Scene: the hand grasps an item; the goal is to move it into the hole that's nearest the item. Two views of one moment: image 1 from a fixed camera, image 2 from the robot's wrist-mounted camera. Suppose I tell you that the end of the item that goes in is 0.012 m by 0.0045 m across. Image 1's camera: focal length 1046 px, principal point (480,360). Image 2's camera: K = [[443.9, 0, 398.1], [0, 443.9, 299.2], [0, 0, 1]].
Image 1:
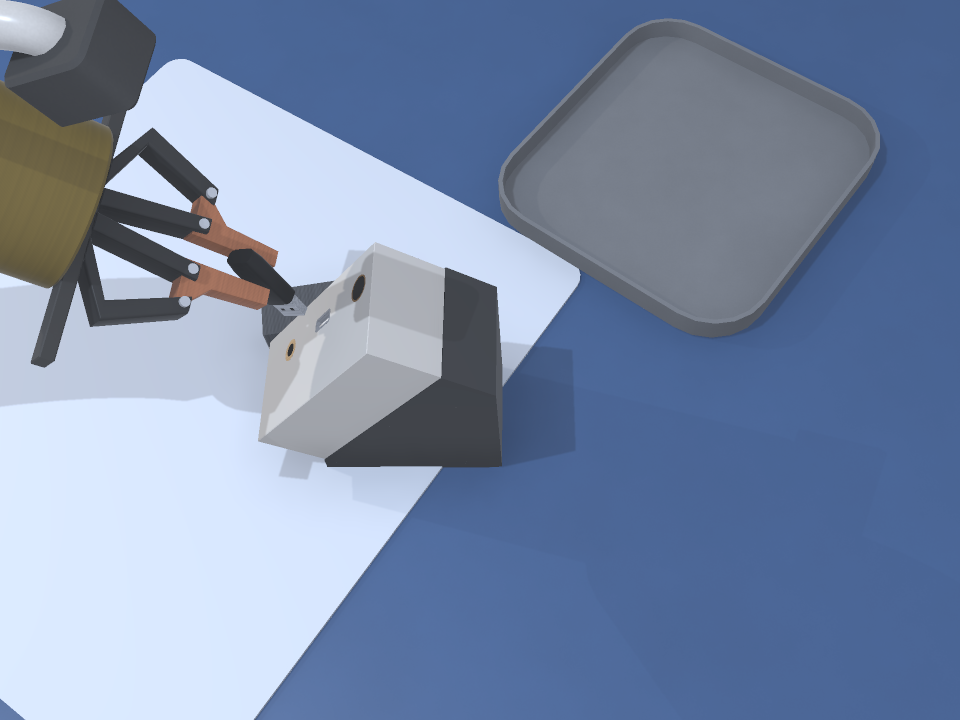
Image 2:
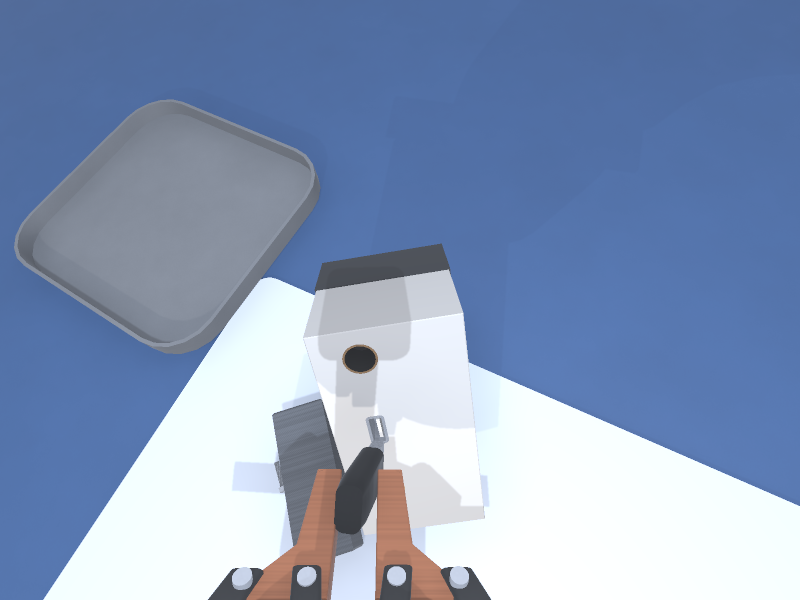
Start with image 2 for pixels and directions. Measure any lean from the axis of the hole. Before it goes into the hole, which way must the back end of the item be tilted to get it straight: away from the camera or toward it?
The back end must be tilted 29° away from the camera.

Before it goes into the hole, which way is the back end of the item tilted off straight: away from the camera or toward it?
The back end is tilted 29° toward the camera.

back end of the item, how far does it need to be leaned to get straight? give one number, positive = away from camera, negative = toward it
+29°

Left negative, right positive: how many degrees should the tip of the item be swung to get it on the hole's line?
-10°

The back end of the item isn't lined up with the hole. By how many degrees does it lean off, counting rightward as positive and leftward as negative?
-10°

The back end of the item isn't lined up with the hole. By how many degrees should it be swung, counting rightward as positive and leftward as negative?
+10°

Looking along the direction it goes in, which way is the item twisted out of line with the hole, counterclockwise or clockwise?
It's twisted 11° clockwise out of line.
